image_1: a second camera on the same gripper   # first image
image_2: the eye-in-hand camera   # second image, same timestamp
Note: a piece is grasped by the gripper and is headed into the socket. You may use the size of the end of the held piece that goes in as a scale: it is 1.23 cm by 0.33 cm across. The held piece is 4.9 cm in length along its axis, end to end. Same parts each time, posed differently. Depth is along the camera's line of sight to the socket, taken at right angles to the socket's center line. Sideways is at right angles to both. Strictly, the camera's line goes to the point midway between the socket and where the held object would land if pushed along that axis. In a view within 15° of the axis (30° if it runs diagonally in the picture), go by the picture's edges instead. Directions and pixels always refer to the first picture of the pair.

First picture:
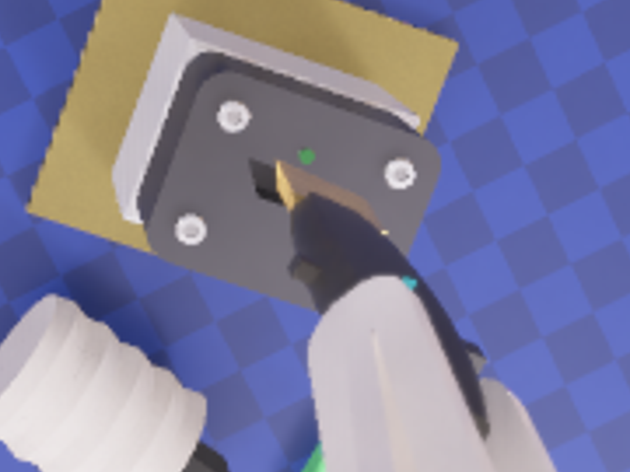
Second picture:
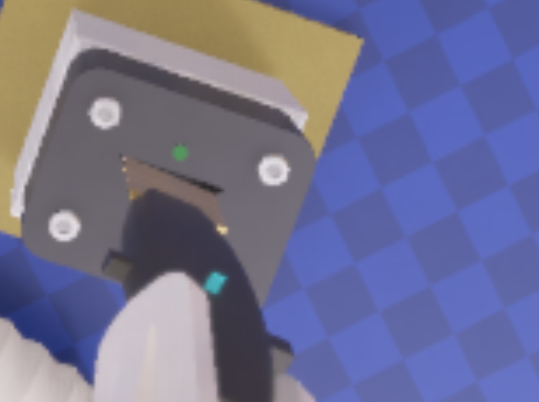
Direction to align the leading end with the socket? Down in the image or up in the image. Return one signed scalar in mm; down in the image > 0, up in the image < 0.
6.8

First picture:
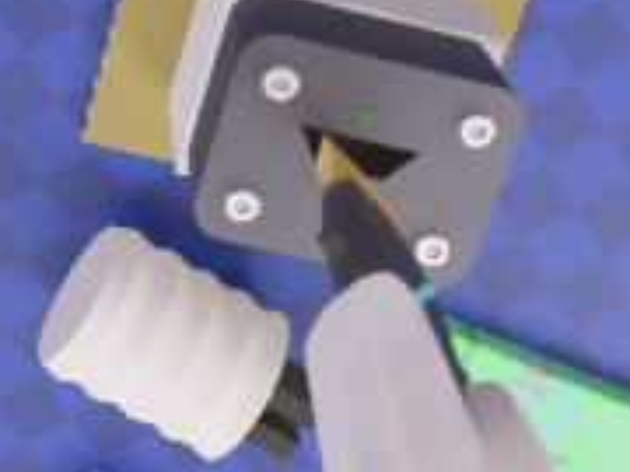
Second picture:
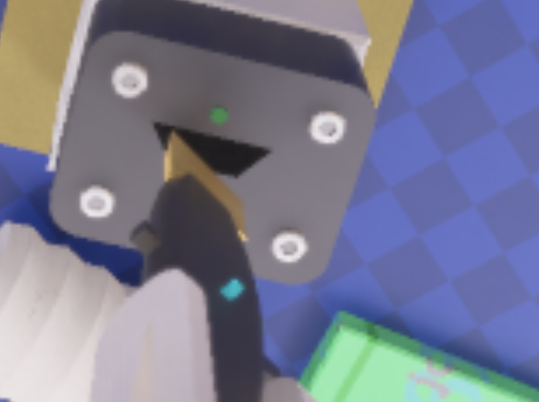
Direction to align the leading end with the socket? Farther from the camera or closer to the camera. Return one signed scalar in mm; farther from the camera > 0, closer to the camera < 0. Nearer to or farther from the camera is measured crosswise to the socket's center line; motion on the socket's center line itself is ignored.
-0.3
